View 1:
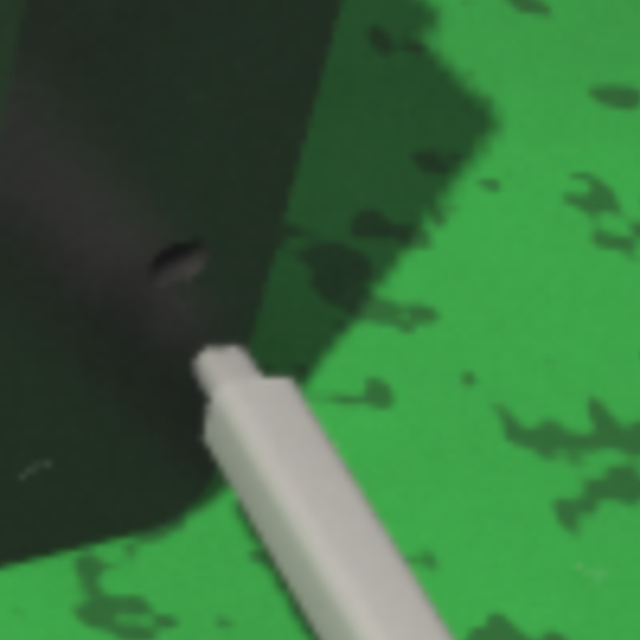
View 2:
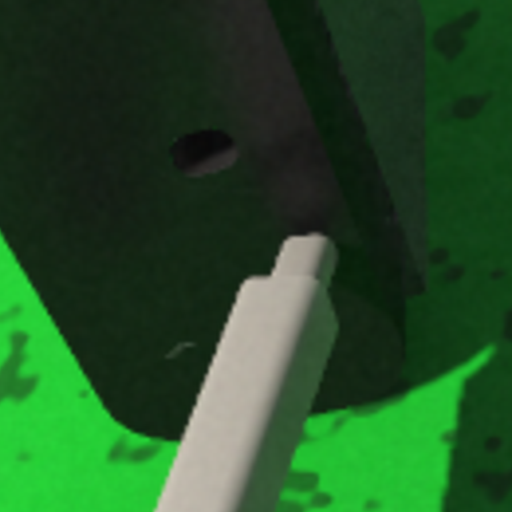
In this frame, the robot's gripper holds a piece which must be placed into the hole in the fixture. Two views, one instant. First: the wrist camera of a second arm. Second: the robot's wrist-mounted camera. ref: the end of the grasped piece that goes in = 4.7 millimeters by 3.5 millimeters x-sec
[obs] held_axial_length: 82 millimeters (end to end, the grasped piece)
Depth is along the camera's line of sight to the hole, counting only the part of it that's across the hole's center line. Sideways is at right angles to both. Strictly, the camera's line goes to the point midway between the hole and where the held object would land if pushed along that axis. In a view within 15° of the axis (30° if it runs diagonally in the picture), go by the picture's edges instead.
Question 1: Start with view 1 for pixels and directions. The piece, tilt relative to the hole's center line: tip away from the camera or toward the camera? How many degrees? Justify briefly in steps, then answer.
If it were straight, the piece would be seen about 54° from end-on
It's seen about 43° from end-on
Its rear end leans 54 - 43 = 11° toward the camera, so its tip points away from the camera
Answer: away, 11°
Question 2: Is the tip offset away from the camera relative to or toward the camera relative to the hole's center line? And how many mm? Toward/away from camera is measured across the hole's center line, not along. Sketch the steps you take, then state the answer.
View 1: tip at (220, 362), hole at (179, 262)
View 2: tip at (310, 250), hole at (203, 152)
Let g be the gap along the axis, d the offset away from view 1's camera, and s the offset to the right in view 1
s ≈ -2.7 mm
In view 1 it looks 9.0 mm out along the axis: 0.79 g + 0.62 d = 9.0
In view 2 it looks 9.7 mm across the axis (right is positive): 0.87 d + 0.48 s = 9.7
Solving: g = 1.5 mm, d = 12.6 mm
Answer: away, 12.6 mm
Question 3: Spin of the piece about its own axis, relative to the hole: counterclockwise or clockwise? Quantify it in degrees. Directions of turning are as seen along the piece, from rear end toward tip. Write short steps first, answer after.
Across its tip, its midline runs from (193, 364) to (246, 361)
Matched to the hole, that would run from (193, 365) to (246, 360)
So it's rolled about 2° clockwise
Answer: clockwise, 2°
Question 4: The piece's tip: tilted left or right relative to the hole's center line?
right
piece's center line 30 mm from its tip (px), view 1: (354, 586)
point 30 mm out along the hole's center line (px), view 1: (378, 501)
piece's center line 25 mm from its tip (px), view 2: (231, 467)
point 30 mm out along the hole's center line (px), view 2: (180, 435)
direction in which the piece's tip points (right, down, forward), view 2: [0.30, -0.80, 0.52]
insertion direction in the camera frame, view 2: [0.08, -0.85, 0.52]
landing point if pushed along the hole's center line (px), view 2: (311, 238)
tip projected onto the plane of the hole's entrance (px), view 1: (211, 351)
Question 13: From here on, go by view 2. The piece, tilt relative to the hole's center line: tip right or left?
right
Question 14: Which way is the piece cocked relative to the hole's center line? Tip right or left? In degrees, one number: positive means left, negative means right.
-13
